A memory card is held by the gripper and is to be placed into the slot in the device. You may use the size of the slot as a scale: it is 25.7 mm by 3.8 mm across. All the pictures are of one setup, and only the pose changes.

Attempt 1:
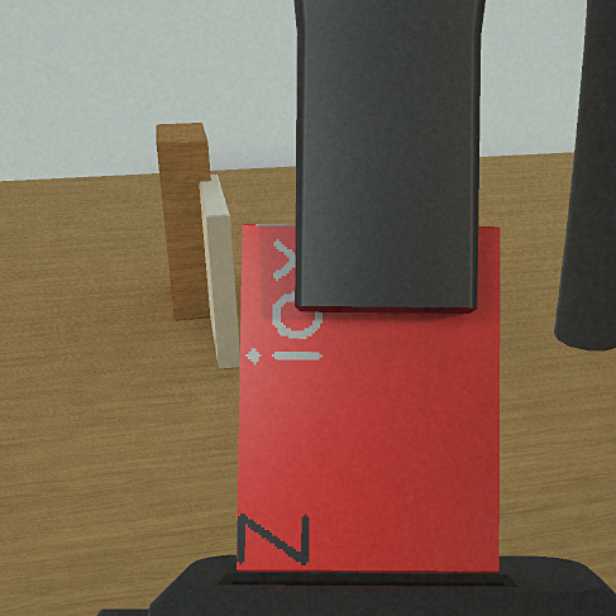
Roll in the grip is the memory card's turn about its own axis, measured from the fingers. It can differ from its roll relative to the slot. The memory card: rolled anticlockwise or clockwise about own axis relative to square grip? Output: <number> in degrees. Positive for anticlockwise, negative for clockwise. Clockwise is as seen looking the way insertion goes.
0
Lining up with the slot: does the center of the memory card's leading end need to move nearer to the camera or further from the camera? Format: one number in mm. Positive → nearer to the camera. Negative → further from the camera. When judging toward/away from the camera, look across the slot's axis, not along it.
0
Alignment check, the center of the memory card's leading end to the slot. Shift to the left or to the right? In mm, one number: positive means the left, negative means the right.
0
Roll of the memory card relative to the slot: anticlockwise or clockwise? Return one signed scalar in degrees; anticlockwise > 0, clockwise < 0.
0
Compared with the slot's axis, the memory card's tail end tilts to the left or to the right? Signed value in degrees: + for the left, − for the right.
0
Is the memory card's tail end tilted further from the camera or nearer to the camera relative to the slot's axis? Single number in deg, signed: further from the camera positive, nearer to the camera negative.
0
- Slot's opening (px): x=368, y=579
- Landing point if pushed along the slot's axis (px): x=368, y=579
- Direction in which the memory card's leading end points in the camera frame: [-0.01, 1.00, -0.05]

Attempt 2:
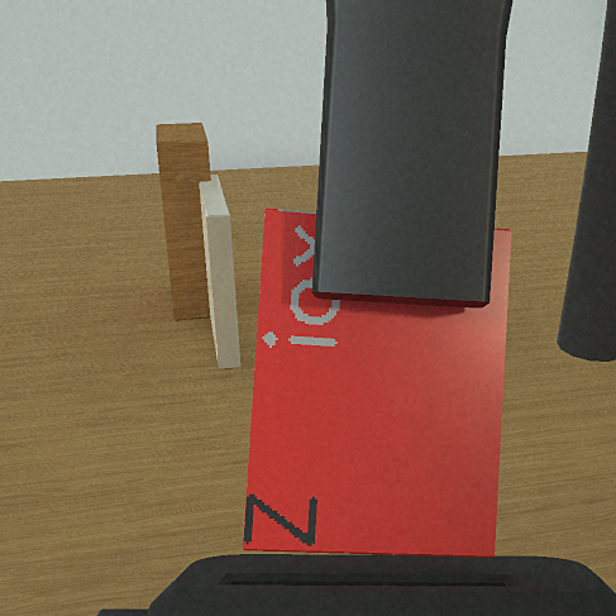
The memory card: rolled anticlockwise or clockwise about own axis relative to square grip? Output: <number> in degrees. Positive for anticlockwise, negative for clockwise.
+8
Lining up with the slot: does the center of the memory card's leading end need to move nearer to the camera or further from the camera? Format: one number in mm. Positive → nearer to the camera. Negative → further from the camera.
+3
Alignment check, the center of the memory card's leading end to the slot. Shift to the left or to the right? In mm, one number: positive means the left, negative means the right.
0
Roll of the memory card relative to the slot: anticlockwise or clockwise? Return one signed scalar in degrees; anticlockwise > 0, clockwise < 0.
+8
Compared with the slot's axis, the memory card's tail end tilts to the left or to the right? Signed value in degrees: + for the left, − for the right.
-3
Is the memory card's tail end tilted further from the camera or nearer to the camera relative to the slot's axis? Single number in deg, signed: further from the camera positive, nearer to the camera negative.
0
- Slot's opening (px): x=368, y=579
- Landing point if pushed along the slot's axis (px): x=369, y=573
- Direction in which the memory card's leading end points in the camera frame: [-0.06, 1.00, -0.05]

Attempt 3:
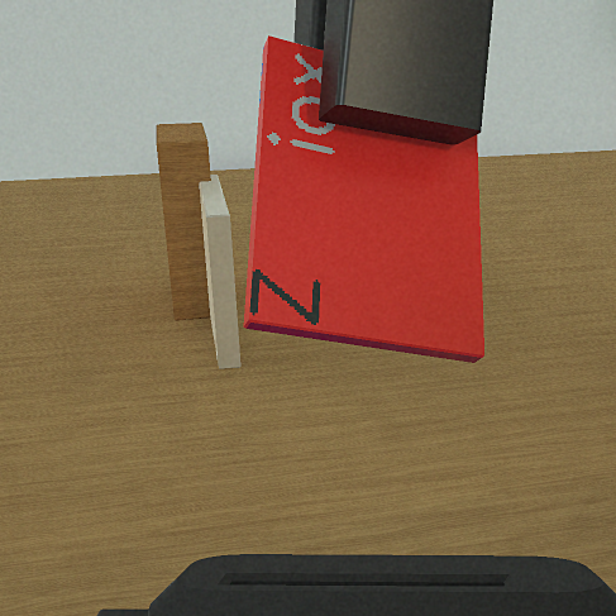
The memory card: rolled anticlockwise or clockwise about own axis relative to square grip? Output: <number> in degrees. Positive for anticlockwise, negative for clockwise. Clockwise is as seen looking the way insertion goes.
-1
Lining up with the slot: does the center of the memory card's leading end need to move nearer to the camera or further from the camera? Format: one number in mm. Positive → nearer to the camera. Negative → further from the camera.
+2
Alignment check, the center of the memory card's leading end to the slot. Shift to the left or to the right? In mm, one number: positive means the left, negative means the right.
0
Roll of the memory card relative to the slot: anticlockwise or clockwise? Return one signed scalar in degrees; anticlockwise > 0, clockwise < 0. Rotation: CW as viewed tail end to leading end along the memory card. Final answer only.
+21
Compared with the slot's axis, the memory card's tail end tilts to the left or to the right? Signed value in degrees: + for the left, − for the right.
0
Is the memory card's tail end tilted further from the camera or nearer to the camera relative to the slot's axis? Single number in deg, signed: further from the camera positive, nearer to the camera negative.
+18
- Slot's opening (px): x=368, y=579
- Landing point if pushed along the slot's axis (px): x=366, y=574
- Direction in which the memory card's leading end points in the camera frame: [-0.01, 0.93, -0.36]

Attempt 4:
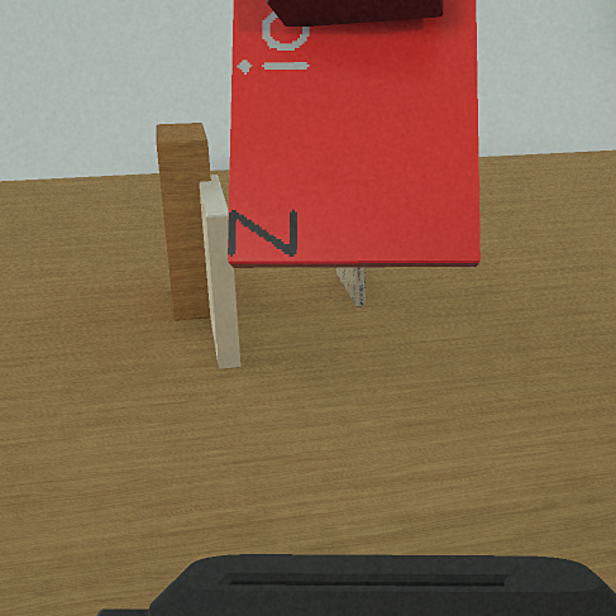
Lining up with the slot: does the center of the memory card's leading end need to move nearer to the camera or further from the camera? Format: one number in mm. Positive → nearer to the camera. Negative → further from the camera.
+2
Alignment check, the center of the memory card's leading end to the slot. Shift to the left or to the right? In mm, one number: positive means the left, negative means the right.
-2
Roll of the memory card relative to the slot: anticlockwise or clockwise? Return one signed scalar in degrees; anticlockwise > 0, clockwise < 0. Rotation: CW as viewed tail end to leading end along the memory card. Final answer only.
-2
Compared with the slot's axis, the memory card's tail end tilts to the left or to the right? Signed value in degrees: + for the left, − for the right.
0
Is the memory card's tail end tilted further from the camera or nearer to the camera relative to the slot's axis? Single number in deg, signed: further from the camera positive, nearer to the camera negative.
+5
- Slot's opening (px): x=368, y=579
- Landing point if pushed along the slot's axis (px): x=350, y=575
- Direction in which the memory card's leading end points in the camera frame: [0.00, 0.99, -0.14]

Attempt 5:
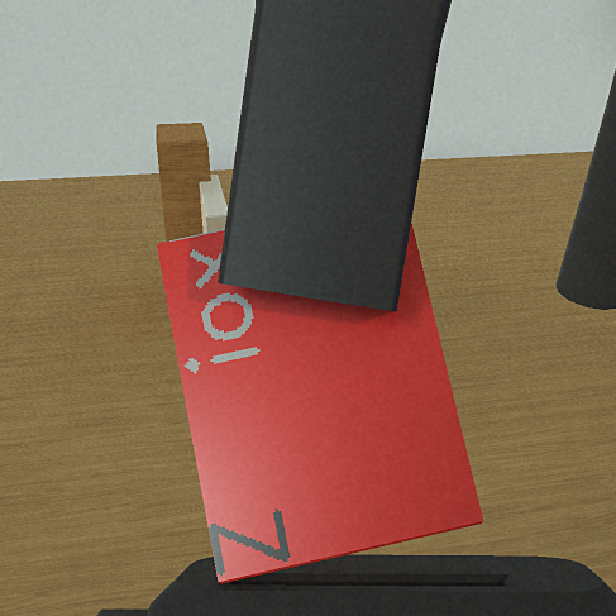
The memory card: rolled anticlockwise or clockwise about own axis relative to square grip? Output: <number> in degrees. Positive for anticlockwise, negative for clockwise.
+3
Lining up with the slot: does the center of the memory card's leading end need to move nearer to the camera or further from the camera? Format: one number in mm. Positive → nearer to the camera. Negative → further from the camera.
-3
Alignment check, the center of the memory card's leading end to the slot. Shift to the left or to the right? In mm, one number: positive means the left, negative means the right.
-1
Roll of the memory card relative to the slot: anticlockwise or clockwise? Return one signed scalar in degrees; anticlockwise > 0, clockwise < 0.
0
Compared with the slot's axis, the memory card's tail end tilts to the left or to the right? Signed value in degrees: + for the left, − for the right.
+13
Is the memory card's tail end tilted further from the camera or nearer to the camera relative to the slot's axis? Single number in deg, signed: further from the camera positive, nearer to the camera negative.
+9
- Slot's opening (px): x=368, y=579
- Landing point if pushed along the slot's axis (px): x=352, y=586
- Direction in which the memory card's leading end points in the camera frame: [0.22, 0.96, -0.19]

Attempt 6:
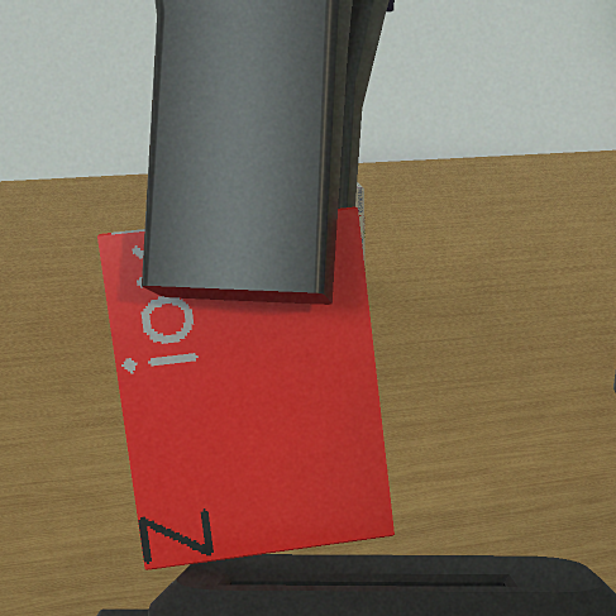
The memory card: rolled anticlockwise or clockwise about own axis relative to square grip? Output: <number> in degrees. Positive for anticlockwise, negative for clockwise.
+9
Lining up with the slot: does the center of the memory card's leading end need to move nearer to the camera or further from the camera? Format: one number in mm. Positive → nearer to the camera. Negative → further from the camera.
+5
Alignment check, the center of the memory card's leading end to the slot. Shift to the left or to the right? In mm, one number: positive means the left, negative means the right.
-9
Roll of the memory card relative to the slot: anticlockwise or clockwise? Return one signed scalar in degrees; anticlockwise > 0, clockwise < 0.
+4
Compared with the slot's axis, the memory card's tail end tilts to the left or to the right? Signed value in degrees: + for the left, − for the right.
+7
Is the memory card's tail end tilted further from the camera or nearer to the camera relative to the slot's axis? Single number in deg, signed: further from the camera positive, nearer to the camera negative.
-8
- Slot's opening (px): x=368, y=579
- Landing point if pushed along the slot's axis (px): x=271, y=568
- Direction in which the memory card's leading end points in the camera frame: [0.11, 0.99, 0.10]

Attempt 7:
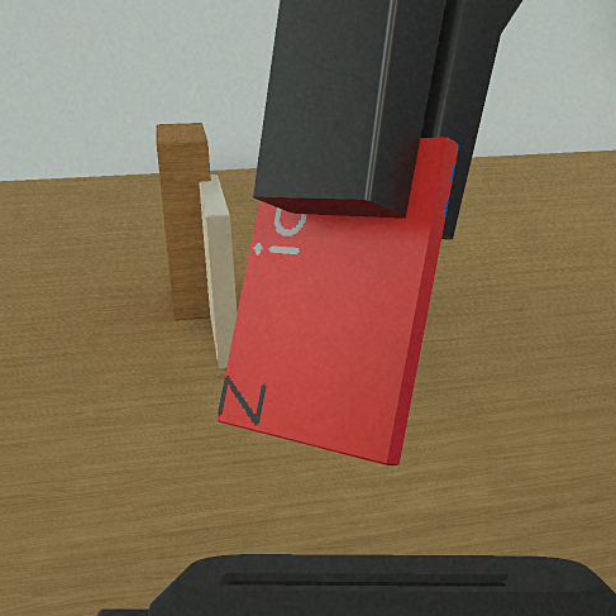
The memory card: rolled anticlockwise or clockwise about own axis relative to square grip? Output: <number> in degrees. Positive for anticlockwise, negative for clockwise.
0
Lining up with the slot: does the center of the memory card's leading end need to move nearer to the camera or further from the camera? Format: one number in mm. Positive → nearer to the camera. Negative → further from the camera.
+10
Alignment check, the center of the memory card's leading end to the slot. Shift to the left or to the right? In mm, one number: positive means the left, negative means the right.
-7
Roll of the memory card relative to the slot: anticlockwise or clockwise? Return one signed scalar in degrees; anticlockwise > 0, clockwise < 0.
-38
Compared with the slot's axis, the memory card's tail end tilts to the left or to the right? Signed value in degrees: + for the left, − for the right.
-10
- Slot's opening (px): x=368, y=579
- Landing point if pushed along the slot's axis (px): x=299, y=559
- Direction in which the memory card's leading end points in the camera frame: [-0.19, 0.98, -0.05]
